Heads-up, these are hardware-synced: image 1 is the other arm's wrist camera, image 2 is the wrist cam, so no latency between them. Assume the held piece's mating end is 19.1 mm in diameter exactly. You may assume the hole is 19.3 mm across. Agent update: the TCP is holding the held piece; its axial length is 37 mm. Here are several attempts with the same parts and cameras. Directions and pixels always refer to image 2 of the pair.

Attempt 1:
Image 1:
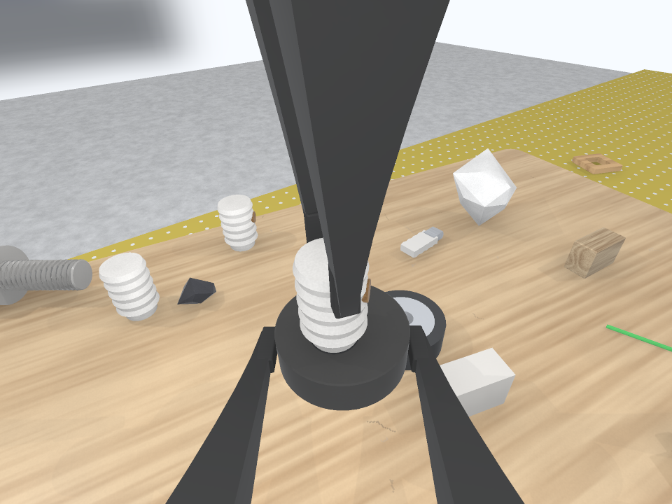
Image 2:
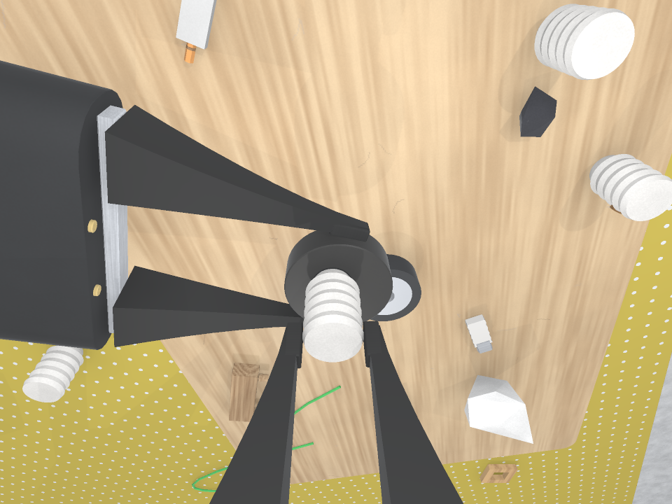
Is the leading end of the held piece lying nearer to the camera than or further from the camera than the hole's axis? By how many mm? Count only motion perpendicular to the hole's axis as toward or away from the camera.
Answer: 0 mm
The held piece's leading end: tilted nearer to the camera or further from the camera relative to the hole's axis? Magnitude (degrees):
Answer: 0.0°
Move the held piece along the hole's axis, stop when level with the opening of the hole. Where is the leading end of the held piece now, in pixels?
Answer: [332, 283]

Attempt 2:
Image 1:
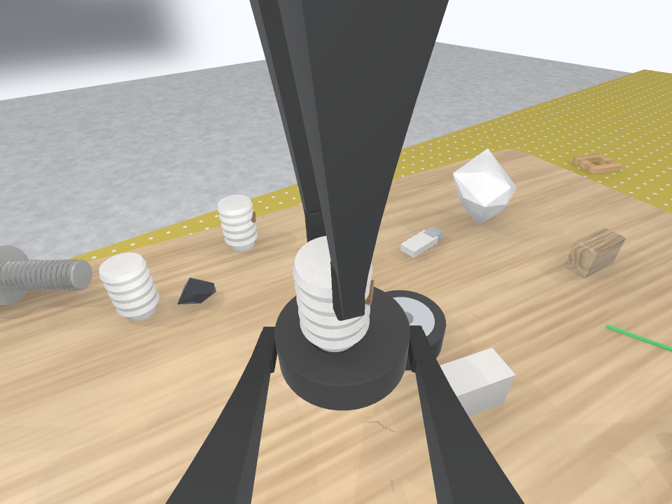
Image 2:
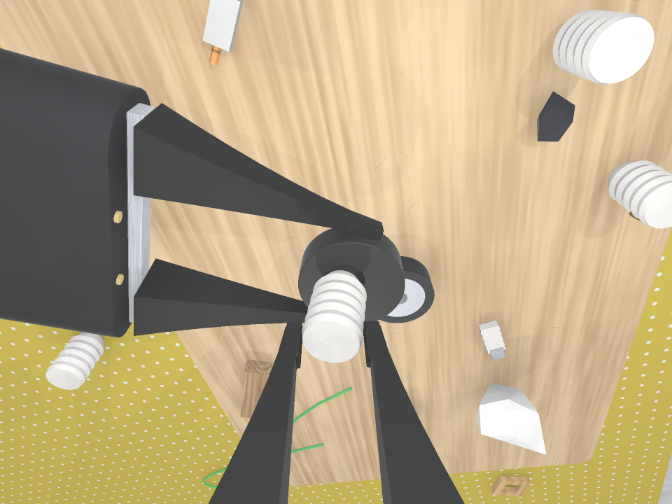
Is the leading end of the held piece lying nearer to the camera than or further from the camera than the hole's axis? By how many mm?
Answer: 0 mm
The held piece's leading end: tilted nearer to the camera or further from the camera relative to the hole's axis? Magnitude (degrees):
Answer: 0.9° further
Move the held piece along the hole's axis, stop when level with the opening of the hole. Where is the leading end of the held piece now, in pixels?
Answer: [341, 280]

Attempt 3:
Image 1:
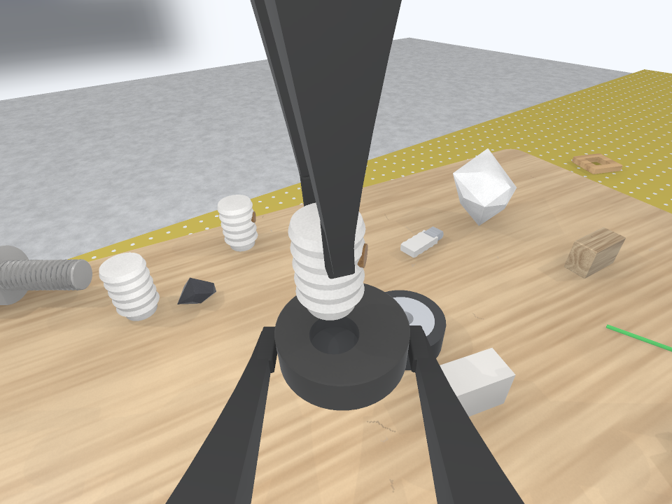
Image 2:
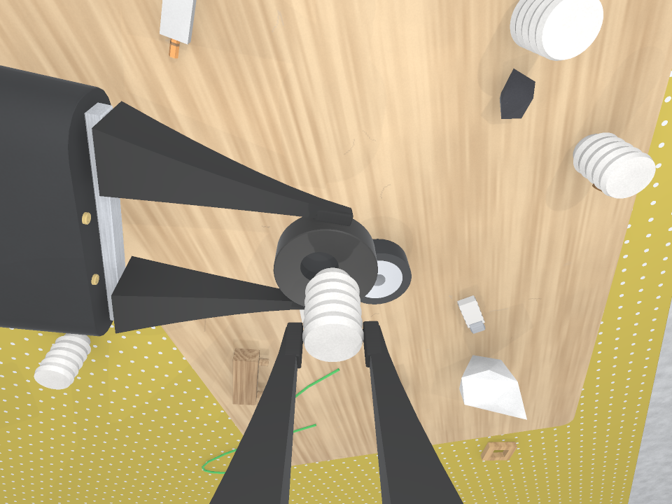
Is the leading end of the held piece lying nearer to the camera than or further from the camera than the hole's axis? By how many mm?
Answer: 0 mm
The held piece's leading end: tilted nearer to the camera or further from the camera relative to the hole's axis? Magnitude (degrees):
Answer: 0.0°
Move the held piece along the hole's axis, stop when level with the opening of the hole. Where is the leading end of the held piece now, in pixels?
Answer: [332, 268]

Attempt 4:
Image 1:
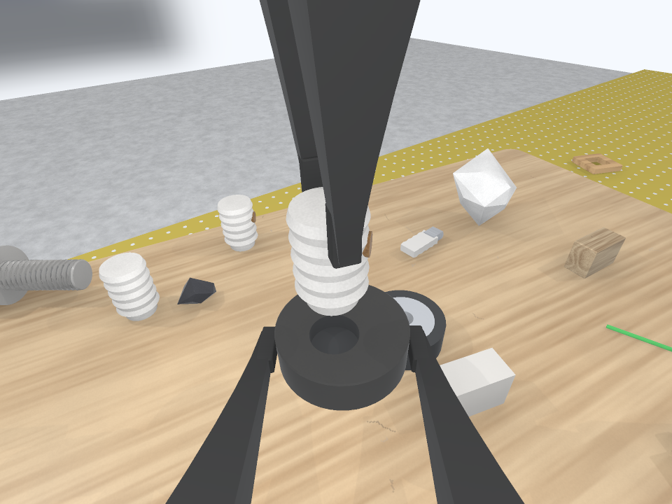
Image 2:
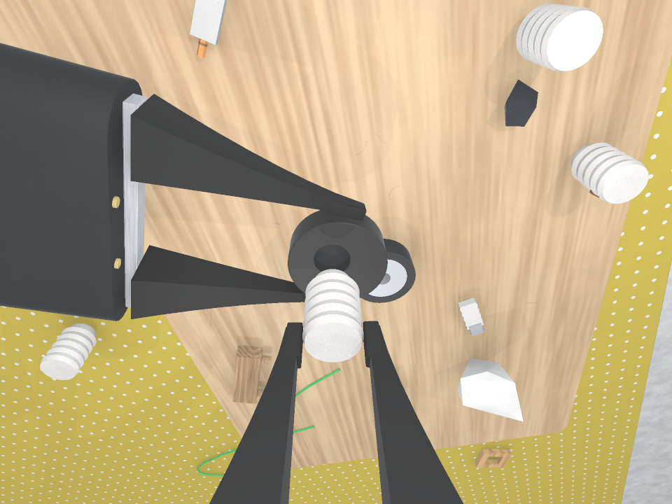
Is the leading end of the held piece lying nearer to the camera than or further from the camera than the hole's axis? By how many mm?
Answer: 0 mm
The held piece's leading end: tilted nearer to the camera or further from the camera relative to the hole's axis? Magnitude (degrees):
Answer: 0.0°
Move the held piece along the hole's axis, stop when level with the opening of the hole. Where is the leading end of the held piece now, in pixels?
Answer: [332, 259]

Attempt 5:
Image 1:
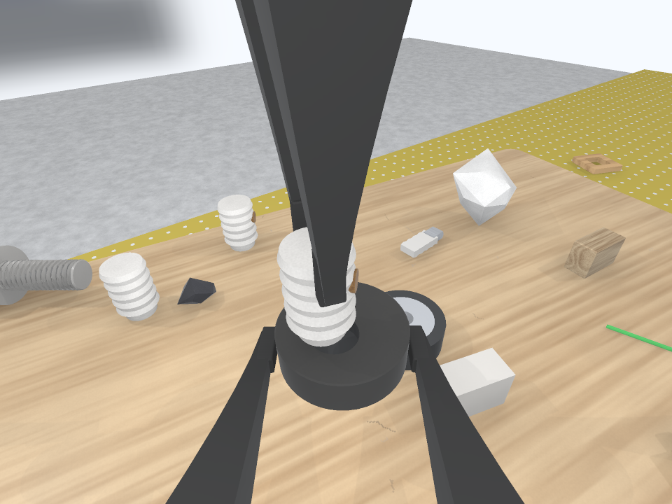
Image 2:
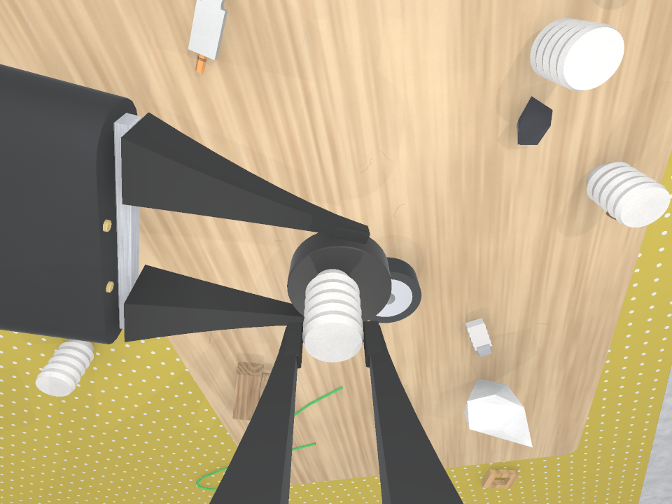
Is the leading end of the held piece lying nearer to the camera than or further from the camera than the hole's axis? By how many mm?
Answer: 5 mm nearer
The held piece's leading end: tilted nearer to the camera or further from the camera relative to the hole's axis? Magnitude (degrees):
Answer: 0.3° nearer
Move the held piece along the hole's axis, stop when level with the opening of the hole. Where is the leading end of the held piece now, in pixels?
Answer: [332, 276]
